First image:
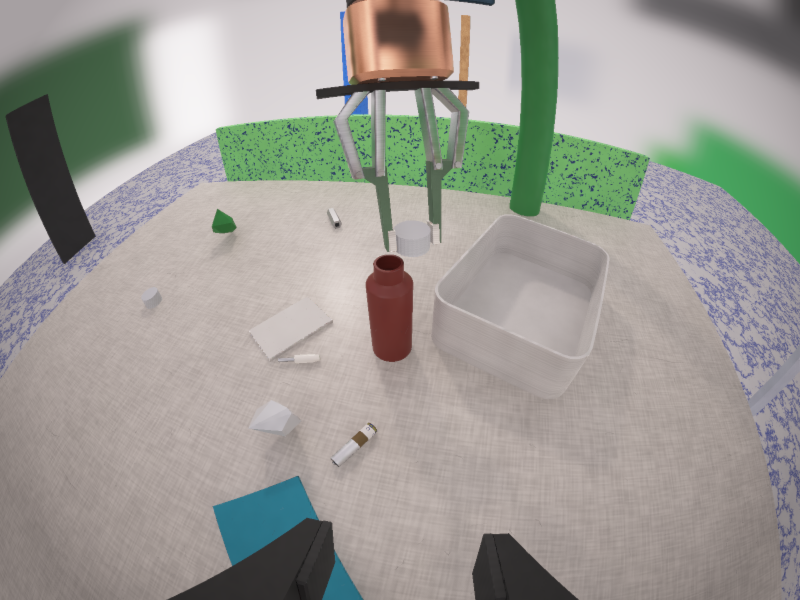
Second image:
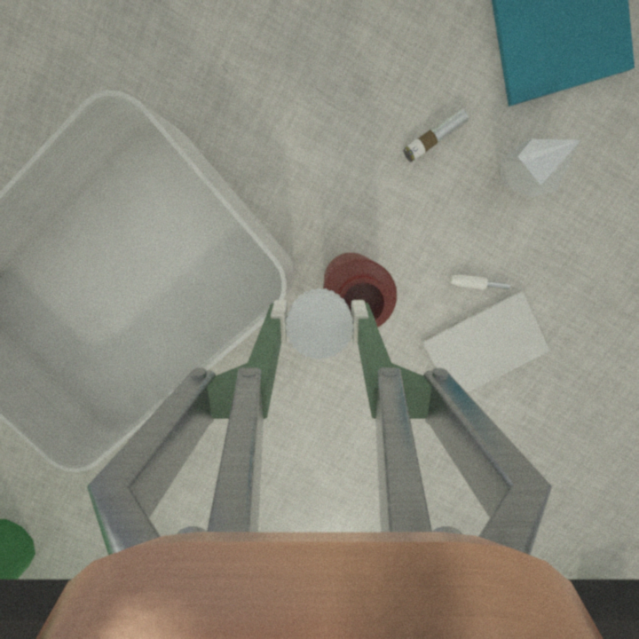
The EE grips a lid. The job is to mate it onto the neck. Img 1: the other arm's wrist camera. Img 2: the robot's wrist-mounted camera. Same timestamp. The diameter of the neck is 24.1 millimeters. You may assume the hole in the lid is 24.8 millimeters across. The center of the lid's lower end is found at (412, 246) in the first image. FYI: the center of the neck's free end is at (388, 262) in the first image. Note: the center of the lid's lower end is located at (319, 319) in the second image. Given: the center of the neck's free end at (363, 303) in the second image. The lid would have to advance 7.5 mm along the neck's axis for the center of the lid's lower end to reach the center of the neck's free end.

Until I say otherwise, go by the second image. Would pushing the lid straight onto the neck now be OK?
No. Move the lid 21 mm right and 6 mm up in the image. Then push it straight on.
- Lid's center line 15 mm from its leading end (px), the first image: (412, 230)
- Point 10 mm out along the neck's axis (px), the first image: (388, 252)
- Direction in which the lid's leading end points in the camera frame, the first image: [0.02, 0.74, 0.67]
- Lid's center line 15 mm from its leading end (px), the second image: (319, 326)
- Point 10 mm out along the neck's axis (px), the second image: (365, 307)
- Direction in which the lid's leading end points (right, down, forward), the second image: [0.00, -0.20, 0.98]
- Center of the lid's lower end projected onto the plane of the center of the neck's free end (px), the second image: (319, 315)
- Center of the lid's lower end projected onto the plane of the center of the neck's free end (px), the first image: (411, 254)
